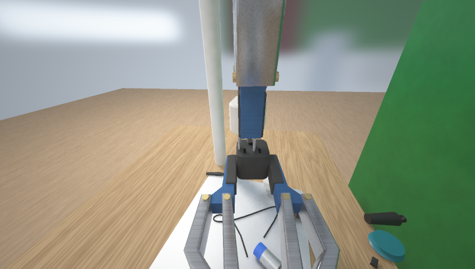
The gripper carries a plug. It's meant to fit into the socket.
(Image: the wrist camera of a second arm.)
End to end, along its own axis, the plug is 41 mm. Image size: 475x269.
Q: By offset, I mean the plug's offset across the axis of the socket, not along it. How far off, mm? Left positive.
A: 3.3 mm
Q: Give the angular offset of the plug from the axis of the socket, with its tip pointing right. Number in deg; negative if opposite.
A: 0
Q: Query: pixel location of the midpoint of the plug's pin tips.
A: (248, 145)
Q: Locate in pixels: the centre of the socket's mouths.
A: (251, 147)
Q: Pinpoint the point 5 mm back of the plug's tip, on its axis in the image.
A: (248, 140)
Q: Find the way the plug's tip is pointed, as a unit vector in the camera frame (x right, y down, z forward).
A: [0.02, 0.87, 0.49]
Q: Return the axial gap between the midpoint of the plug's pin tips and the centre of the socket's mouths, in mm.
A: 1.0 mm
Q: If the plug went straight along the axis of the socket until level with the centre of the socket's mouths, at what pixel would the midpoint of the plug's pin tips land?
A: (248, 146)
